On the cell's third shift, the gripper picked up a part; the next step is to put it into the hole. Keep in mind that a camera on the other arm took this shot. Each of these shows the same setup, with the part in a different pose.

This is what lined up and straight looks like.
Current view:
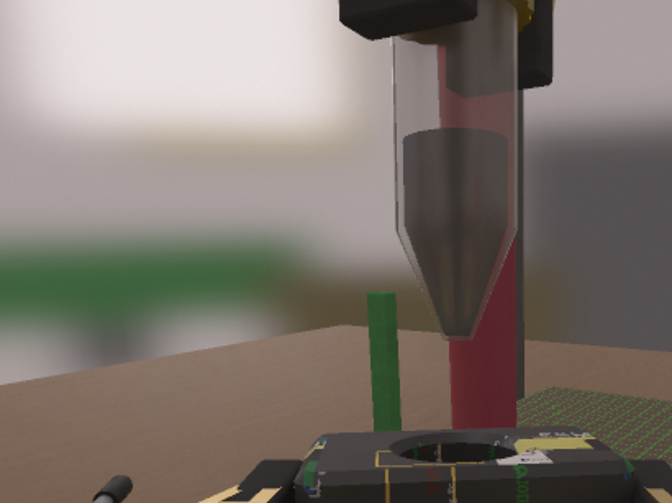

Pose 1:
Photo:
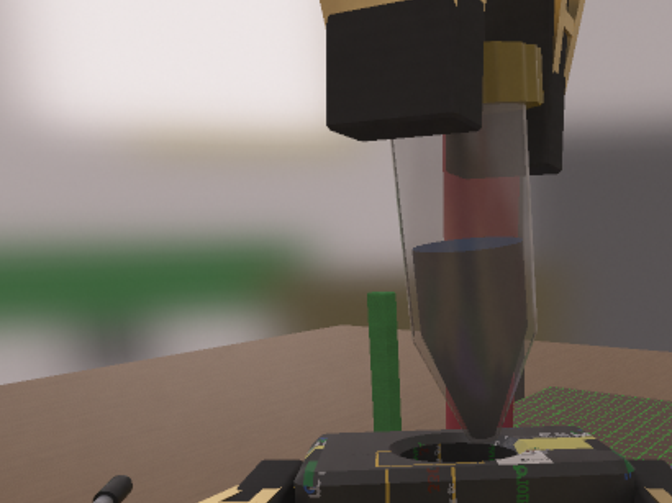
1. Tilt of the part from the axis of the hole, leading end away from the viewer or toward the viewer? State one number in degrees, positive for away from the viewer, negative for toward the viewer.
10.9
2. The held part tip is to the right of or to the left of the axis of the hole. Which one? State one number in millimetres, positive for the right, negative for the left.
4.7
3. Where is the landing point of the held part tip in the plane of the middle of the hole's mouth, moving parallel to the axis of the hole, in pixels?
(483, 448)

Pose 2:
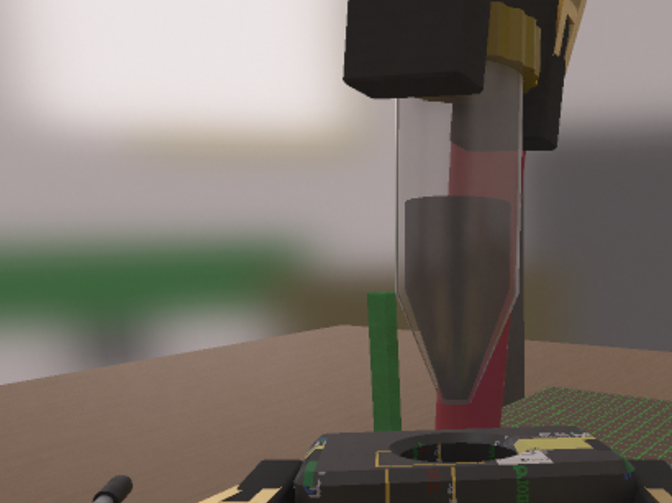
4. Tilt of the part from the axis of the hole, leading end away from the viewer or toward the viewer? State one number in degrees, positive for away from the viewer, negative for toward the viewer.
-0.1
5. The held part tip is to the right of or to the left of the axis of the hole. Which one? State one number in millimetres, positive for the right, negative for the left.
-0.5
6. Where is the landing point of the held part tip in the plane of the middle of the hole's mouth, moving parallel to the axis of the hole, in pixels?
(456, 449)

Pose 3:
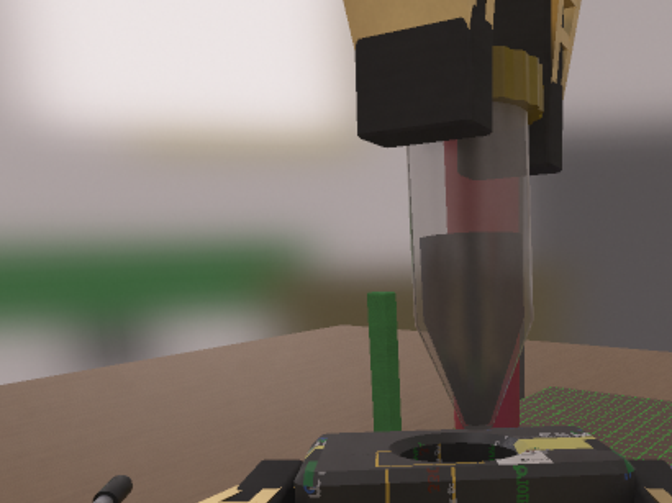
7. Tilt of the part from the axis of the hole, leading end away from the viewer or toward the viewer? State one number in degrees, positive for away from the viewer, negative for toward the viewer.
0.4
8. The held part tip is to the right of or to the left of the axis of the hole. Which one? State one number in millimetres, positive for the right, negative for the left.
3.8
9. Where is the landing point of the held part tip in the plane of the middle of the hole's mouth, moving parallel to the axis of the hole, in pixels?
(478, 444)

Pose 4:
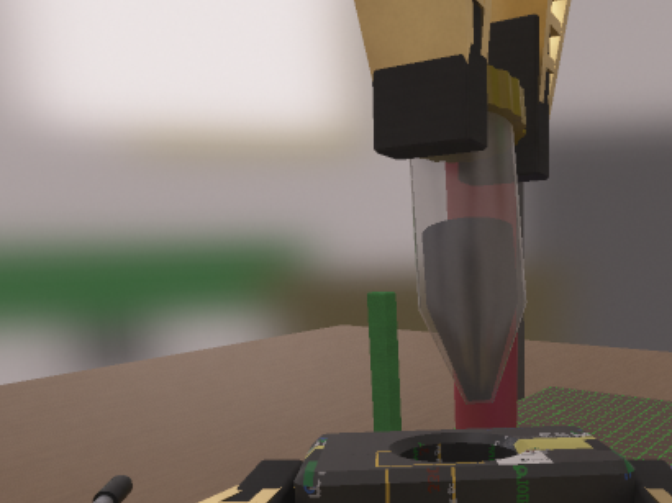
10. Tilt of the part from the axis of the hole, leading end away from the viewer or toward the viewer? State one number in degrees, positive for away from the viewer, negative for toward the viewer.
-12.1
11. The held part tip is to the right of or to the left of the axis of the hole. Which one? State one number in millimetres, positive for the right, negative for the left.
4.2
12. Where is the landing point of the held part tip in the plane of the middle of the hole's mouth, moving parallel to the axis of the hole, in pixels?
(479, 435)

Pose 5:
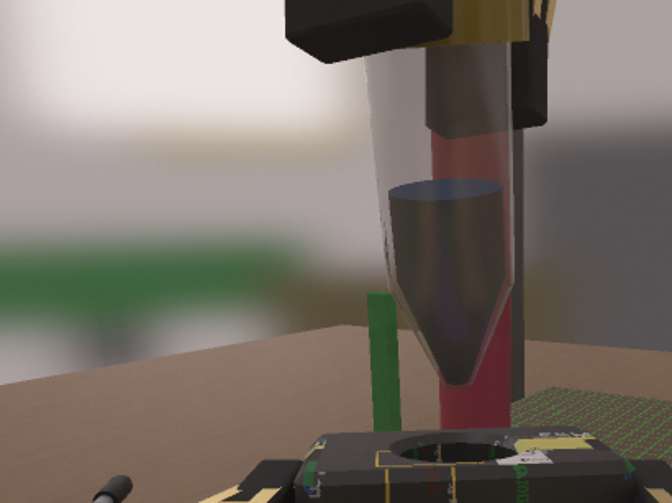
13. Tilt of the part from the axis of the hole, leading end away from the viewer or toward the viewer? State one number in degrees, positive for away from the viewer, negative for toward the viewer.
19.2
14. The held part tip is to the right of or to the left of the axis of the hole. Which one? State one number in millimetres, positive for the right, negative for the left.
0.0
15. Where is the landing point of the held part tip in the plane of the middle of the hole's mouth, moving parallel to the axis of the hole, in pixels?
(458, 445)

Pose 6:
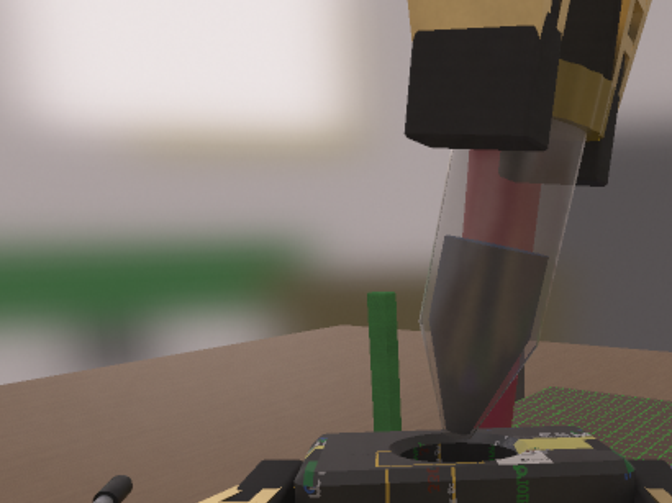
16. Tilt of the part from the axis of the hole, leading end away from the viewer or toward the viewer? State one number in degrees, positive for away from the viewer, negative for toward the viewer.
6.8
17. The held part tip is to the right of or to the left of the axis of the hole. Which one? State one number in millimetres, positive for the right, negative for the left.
-0.2
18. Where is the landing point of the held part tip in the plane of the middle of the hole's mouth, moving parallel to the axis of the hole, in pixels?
(457, 446)

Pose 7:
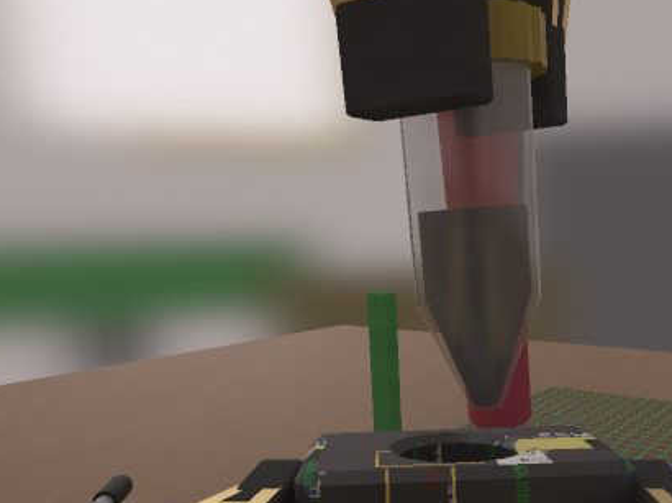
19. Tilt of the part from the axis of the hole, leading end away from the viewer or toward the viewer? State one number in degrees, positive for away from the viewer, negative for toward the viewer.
6.8
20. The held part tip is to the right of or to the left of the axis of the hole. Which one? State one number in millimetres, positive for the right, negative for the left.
5.4
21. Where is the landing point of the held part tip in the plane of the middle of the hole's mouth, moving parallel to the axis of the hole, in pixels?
(486, 448)
